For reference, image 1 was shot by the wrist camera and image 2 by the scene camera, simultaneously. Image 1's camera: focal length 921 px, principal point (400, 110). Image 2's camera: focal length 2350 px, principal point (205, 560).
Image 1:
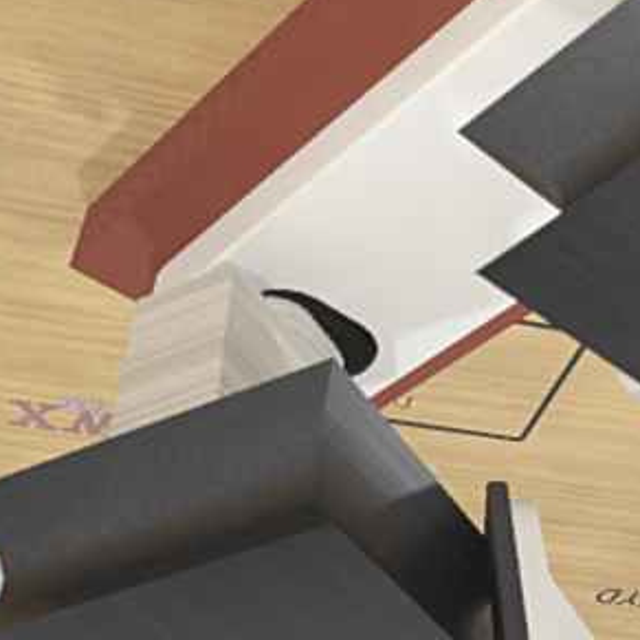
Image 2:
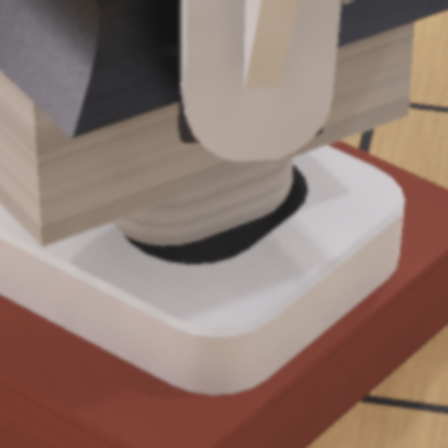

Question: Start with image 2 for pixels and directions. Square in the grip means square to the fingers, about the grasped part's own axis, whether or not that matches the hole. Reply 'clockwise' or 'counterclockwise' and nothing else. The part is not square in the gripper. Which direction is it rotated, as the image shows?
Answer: counterclockwise
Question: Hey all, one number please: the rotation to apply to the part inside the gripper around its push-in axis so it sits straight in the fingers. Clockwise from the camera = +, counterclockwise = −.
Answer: 24.1°
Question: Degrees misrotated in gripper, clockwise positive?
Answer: -24.1°
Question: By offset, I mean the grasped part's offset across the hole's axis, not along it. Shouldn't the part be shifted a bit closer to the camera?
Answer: No
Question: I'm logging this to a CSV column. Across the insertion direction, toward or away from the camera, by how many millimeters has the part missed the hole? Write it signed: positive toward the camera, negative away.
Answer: 2.9
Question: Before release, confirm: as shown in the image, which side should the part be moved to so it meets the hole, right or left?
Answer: Right
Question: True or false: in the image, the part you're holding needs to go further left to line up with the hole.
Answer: False
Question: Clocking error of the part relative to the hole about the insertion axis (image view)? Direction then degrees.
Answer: CW 20.0 deg
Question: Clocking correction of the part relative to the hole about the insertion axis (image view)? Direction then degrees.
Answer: CCW 20.0 deg
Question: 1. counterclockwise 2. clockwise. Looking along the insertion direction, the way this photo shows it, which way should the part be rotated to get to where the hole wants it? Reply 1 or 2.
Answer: 1
